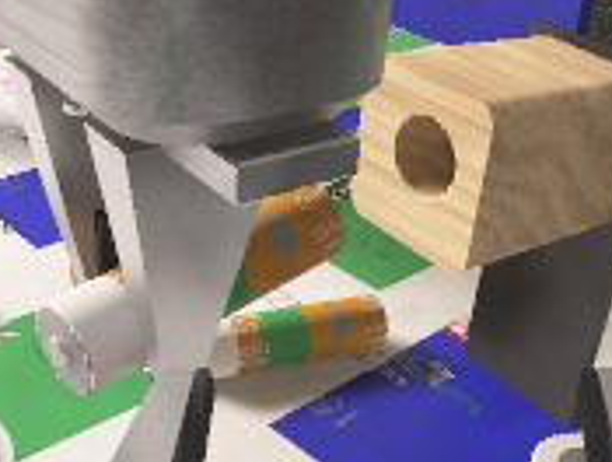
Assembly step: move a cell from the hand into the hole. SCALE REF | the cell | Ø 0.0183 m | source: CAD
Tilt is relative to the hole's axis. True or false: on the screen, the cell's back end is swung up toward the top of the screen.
False
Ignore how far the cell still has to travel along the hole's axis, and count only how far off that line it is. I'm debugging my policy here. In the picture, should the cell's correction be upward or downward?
Upward
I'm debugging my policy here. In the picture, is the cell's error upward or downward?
Downward
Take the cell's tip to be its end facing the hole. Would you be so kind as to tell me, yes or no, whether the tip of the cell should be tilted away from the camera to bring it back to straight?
No
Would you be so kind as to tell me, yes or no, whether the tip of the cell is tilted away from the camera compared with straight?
Yes
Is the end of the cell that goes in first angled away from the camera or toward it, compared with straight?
away
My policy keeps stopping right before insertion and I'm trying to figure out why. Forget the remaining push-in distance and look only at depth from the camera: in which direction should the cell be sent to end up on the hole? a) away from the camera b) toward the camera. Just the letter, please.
b
